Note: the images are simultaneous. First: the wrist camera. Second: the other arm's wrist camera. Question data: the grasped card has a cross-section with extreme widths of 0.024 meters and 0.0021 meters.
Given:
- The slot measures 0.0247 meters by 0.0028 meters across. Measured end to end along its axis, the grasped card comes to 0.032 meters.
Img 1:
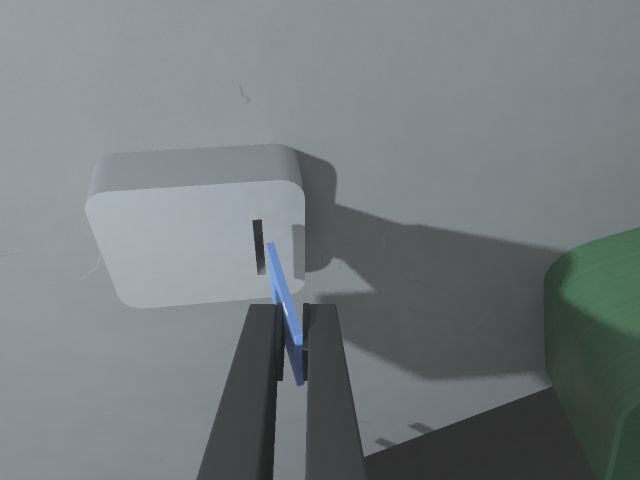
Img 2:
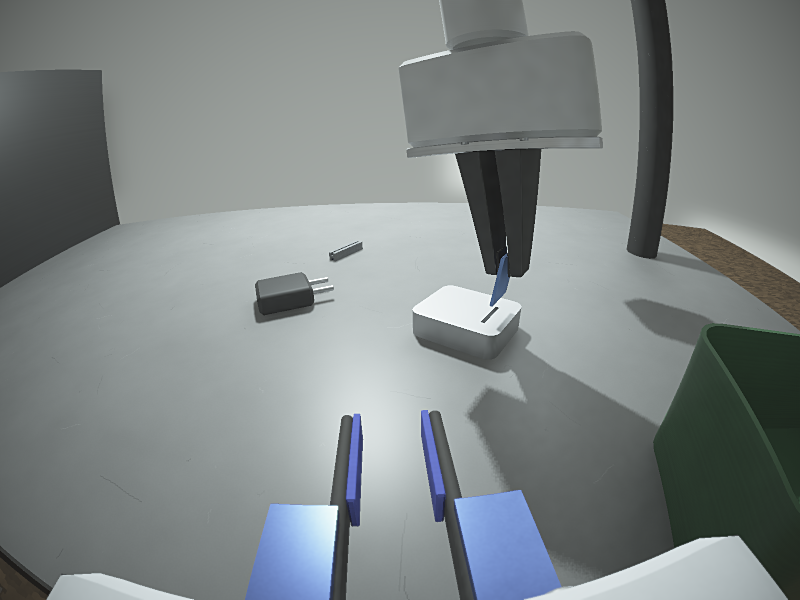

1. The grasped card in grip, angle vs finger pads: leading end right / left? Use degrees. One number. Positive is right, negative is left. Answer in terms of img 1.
-16
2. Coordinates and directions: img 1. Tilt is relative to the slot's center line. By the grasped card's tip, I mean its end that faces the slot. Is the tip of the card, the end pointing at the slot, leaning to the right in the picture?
No
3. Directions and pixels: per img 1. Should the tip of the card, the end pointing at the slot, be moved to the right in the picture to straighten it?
Yes
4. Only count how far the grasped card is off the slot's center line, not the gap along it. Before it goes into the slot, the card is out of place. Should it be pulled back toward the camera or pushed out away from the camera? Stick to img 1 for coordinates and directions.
Pushed out
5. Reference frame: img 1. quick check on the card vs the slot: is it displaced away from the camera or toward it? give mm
toward the camera, 2.1 mm
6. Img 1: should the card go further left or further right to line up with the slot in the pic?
further left
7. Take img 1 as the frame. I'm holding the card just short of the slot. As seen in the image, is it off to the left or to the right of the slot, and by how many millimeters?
To the right, 3.3 mm
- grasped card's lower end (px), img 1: x=272, y=270
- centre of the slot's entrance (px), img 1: x=259, y=248
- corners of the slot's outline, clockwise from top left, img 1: x=252, y=220, x=261, y=219, x=266, y=274, x=257, y=275
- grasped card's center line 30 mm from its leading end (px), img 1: x=298, y=355
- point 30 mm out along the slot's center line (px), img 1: x=265, y=328
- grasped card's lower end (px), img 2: x=497, y=298
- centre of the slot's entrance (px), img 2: x=490, y=314
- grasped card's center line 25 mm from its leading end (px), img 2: x=507, y=263
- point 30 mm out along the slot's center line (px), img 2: x=494, y=270
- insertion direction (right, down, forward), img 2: [0.02, 0.90, 0.44]
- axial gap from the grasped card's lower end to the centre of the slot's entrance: 11.1 mm
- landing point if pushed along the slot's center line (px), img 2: x=496, y=314
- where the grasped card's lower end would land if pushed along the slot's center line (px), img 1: x=269, y=243
